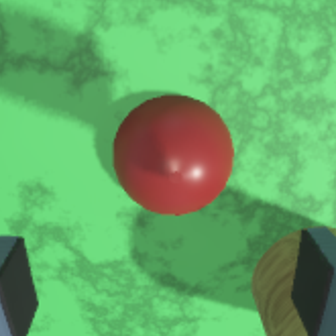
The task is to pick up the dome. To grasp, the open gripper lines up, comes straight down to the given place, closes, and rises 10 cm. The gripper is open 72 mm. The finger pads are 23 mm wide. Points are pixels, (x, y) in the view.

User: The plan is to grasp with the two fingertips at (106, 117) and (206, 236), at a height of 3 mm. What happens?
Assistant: It's held firmly, and lifts cleanly.
